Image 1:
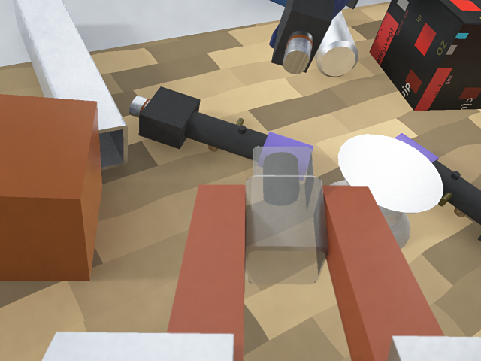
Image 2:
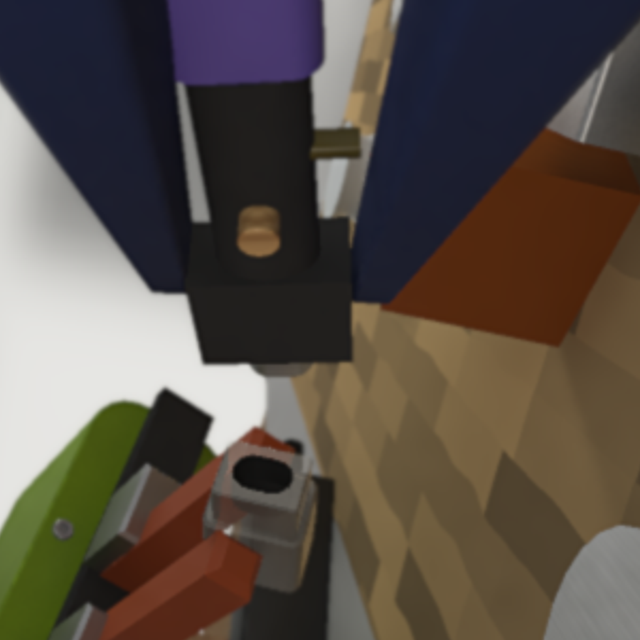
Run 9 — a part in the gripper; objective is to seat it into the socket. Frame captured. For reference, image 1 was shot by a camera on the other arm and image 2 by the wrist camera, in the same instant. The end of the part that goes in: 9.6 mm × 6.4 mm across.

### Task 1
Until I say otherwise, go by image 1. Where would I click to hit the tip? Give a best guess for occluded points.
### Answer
[295, 62]
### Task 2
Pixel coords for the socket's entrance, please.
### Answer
[280, 166]
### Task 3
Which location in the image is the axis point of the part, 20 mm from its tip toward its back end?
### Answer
[305, 11]
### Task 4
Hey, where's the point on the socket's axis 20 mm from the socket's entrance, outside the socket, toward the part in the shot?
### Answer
[277, 98]
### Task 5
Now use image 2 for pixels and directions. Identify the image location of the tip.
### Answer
[281, 359]
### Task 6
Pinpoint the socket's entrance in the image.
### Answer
[262, 474]
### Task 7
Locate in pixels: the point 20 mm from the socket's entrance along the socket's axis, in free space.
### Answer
[266, 398]
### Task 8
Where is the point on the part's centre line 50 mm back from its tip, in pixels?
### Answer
[249, 96]
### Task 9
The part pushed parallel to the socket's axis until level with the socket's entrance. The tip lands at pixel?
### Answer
[272, 503]
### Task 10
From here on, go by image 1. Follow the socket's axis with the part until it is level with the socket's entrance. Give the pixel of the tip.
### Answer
[303, 174]
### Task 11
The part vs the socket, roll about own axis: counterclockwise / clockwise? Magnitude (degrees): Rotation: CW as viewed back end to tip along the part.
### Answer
counterclockwise, 13°
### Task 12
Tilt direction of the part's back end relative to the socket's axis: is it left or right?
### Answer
right
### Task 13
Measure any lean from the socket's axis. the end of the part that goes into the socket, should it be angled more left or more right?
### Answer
right
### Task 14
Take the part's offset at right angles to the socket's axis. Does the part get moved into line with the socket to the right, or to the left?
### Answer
left
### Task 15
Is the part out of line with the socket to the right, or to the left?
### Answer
right
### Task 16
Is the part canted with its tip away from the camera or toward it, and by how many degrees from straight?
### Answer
Tip away from the camera, 3°
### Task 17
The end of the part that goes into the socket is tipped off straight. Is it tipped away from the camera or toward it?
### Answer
away
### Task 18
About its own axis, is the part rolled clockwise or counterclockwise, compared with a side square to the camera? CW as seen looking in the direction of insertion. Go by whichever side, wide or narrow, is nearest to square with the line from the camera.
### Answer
counterclockwise
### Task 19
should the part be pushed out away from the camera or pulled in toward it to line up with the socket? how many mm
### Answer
pulled in toward the camera, 4 mm
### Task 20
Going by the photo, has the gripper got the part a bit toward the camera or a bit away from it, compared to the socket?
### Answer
A bit away from the camera, 4 mm.
